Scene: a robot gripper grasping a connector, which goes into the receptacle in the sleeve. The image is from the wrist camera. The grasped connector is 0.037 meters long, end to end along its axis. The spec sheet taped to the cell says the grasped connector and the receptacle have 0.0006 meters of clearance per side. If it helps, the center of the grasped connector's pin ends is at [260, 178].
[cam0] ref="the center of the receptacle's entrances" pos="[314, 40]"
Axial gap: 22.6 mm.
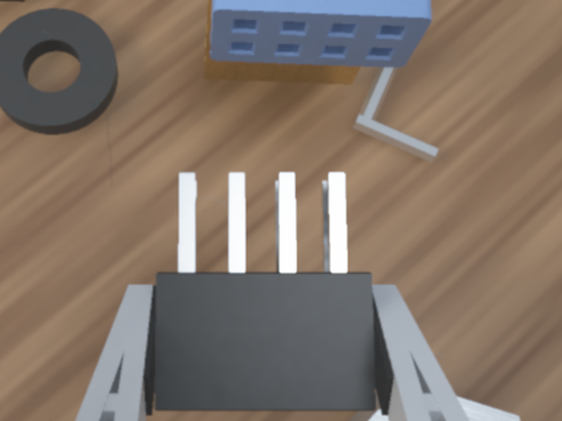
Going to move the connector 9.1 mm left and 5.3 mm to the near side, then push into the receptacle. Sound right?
Not yet. That move goes the wrong way. Swing the connector's tail end 7.3° to the near side, pivoting on its leading end. Shift the connector 9.1 mm right and 5.3 mm to the near side. Then slide it straight in.
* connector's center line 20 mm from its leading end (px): [261, 299]
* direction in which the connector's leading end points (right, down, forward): [0.00, -0.99, 0.16]
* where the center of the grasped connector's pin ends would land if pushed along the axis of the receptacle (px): [261, 54]
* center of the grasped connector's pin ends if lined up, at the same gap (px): [315, 169]
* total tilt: 7.3°
